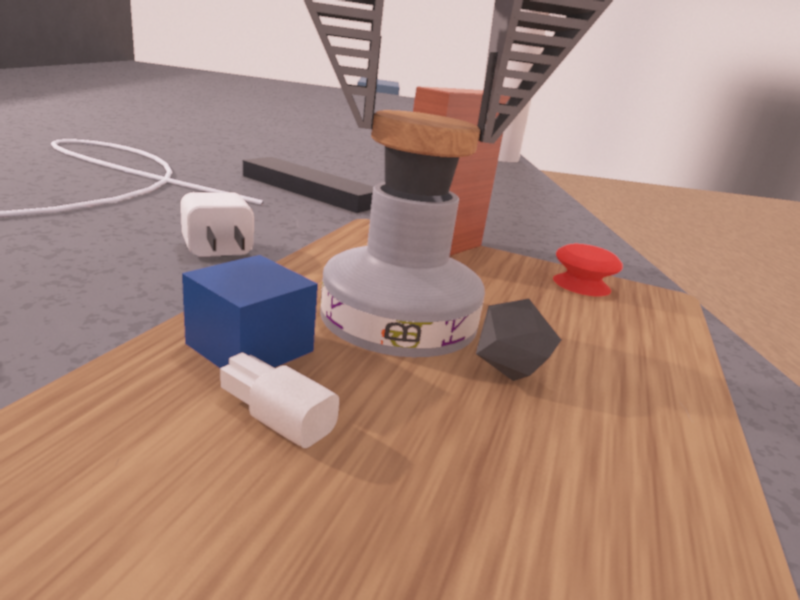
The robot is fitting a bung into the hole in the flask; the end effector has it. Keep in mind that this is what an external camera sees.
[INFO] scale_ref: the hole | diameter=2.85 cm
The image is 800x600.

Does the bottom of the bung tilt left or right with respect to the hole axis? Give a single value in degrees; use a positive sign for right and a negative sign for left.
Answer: -1
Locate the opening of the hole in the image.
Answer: (416, 192)
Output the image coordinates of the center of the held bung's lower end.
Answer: (416, 186)
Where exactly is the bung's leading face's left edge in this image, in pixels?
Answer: (384, 182)
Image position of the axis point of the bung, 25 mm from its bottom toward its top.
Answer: (426, 119)
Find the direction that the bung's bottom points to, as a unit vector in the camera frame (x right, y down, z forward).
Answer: [-0.13, 0.90, 0.42]
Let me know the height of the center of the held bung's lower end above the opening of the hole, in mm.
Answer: 2.0 mm
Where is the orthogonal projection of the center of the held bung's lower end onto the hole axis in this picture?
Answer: (417, 186)
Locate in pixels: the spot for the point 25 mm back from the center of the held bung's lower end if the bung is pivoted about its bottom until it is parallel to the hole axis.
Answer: (426, 119)
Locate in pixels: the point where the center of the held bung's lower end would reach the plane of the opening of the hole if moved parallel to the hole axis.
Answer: (416, 192)
